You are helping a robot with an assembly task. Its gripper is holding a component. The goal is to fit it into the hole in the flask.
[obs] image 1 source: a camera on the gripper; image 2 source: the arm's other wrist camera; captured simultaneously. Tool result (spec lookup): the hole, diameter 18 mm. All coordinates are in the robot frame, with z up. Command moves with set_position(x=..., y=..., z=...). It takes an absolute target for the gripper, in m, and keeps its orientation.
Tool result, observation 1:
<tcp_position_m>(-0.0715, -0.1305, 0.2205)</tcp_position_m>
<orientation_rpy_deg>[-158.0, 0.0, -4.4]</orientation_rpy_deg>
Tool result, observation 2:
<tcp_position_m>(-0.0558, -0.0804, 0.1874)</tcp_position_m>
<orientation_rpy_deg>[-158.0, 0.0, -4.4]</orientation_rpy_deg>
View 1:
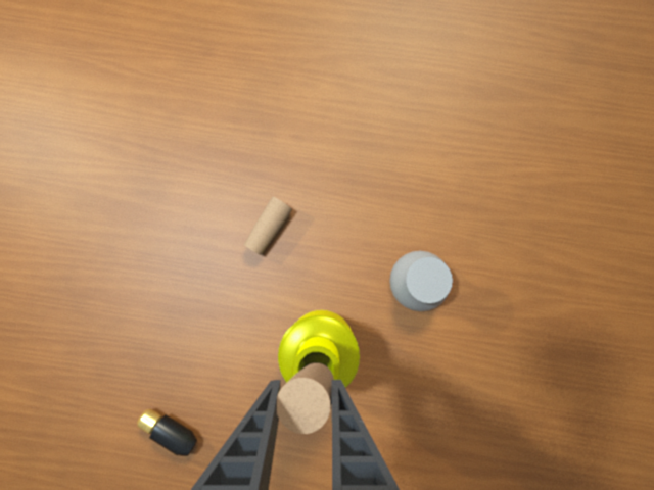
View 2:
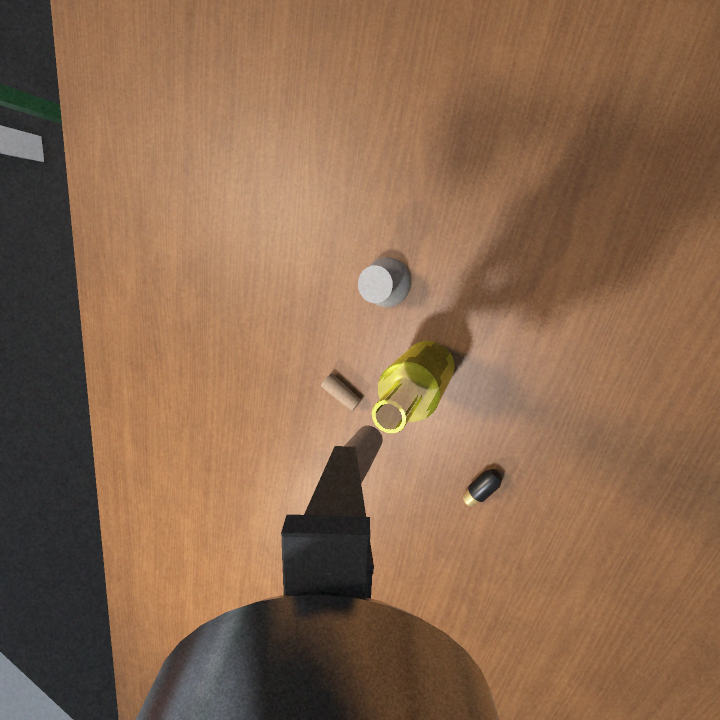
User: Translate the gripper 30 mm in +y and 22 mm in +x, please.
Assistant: set_position(x=-0.0338, y=-0.0504, z=0.1874)
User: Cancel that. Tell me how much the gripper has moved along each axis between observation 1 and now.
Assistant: (0.0157, 0.0501, -0.0331)
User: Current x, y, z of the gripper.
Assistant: (-0.0558, -0.0804, 0.1874)
